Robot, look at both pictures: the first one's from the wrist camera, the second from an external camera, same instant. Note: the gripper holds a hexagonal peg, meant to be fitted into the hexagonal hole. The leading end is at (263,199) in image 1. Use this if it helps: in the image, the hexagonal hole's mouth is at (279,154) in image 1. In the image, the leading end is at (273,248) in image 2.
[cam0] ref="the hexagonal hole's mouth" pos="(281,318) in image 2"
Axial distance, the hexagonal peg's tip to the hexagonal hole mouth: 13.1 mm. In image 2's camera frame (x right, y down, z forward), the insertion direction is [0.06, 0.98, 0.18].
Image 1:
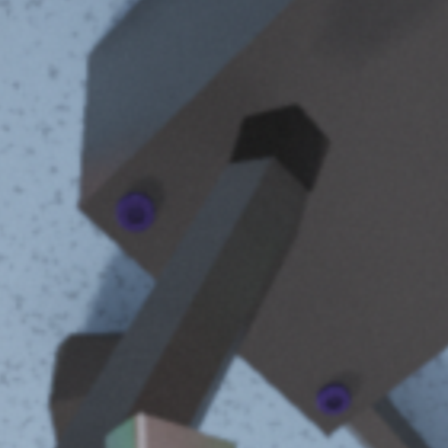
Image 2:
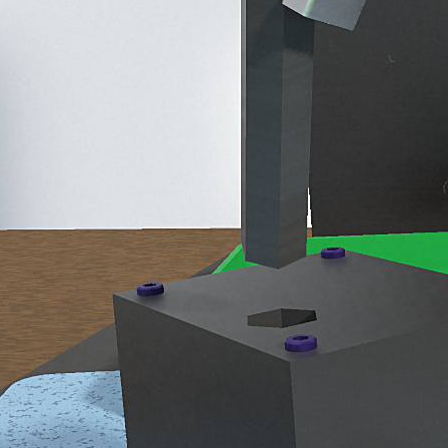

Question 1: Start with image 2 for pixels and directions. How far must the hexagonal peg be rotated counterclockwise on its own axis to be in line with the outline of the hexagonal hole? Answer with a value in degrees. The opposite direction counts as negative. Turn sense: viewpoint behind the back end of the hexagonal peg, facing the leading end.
-6
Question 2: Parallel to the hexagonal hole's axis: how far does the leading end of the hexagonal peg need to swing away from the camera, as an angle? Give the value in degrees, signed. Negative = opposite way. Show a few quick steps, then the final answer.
If it were straight, the hexagonal peg would be seen about 79° from end-on
It's seen about 54° from end-on
Its back end leans 79 - 54 = 25° towards the camera, so its leading end points away from the camera
Final answer: -25
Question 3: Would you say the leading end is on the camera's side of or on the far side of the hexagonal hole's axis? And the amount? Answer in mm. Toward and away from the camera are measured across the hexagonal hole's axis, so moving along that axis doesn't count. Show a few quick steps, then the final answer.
Image 2: leading end at (273,248), hexagonal hole at (281,318)
Image 1: leading end at (263,199), hexagonal hole at (279,154)
Let g be the gap along the axis, d the offset away from image 2's camera, and s the offset to the right in image 2
s ≈ -0.5 mm
In image 2 it looks 11.8 mm out along the axis: 0.97 g + 0.25 d = 11.8
In image 1 it looks -3.3 mm across the axis (right is positive): 1.0 d - 0.09 s = -3.3
Solving: g = 13.0 mm, d = -3.3 mm
Final answer: camera's side, 3.3 mm
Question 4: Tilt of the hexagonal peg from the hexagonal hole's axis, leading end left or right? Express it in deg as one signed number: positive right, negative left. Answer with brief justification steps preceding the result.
Leading end at (273,248)
30 mm back along its center line: (276,93)
If it were straight, that would be at (260,71)
The difference has a component of 14.0 px right
At about 6.23 px/mm, that's 14.0 / 6.23 = 2.2 mm
Its back end leans asin(2.2 / 30) = 4° that way, so its leading end points left
Final answer: -4
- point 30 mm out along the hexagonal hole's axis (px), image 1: (310,262)
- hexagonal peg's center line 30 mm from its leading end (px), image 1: (175,358)
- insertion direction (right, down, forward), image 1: [-0.05, -0.64, 0.77]
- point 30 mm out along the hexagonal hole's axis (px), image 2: (269,146)
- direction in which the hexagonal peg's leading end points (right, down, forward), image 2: [-0.05, 0.82, 0.57]
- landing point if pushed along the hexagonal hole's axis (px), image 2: (278,323)
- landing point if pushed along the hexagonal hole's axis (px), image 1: (253,156)
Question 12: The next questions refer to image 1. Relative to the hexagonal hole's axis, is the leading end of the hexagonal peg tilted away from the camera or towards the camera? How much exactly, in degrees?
towards, 3°
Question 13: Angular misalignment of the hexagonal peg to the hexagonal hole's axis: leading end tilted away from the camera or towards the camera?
towards
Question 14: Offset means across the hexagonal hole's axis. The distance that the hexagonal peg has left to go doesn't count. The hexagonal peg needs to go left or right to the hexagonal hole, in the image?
Right
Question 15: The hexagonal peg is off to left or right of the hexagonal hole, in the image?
Left
